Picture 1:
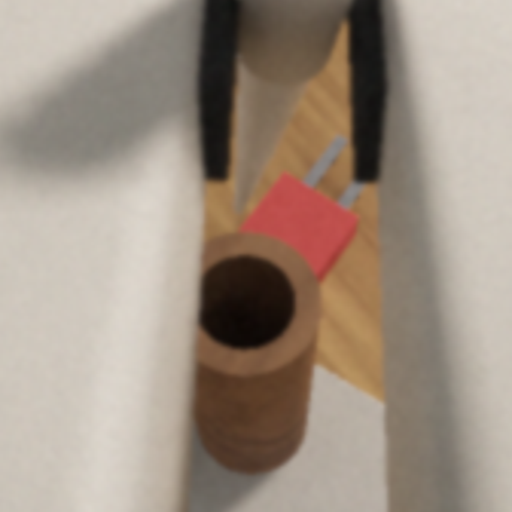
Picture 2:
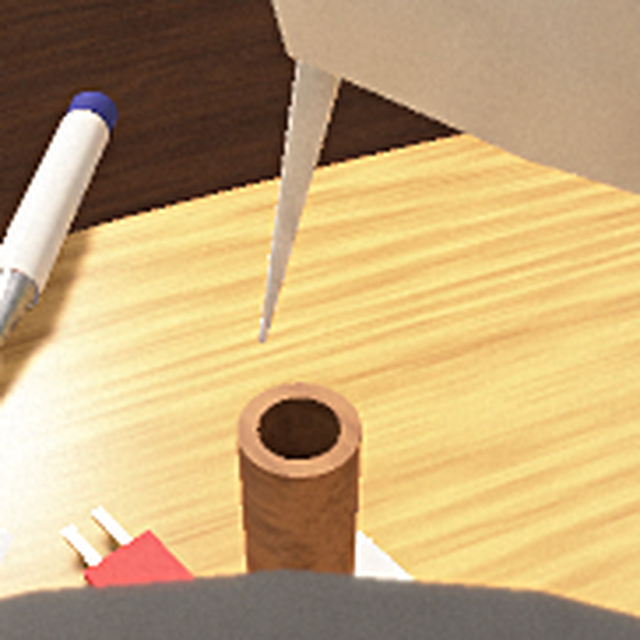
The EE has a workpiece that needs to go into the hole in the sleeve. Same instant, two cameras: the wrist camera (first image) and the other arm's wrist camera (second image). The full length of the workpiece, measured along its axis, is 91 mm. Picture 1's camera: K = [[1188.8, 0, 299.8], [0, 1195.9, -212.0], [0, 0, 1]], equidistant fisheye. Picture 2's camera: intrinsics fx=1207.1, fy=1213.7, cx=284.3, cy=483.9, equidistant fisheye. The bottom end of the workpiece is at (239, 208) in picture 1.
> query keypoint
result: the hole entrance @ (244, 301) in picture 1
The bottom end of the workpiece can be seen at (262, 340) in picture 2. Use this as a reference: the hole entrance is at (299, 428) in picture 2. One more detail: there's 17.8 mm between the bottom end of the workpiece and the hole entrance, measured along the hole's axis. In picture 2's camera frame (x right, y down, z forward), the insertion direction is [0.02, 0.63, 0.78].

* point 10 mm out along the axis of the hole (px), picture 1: (243, 275)
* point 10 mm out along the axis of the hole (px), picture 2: (298, 382)
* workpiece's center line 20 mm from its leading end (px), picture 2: (285, 229)
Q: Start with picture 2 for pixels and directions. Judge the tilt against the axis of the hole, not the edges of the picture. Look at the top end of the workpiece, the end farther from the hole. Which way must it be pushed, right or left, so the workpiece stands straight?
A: Left
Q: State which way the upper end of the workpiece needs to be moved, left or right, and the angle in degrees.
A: Left, 10.4 degrees
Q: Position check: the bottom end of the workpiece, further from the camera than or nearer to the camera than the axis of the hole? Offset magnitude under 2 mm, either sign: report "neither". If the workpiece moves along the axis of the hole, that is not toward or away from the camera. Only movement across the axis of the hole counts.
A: neither
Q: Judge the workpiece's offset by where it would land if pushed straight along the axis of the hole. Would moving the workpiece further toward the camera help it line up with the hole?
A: Yes
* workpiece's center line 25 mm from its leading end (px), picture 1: (255, 146)
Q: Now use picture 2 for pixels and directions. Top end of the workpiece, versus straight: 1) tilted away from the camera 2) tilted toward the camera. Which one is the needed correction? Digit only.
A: 2
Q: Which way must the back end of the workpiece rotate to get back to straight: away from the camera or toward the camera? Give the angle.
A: Toward the camera, 2.0°
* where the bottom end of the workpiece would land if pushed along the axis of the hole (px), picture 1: (242, 263)
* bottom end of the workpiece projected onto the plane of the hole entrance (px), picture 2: (265, 423)
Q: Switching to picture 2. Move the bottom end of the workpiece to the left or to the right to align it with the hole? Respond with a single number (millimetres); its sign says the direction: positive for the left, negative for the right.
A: -5.1
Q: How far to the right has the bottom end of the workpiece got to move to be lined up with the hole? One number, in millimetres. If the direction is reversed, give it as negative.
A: 5.1
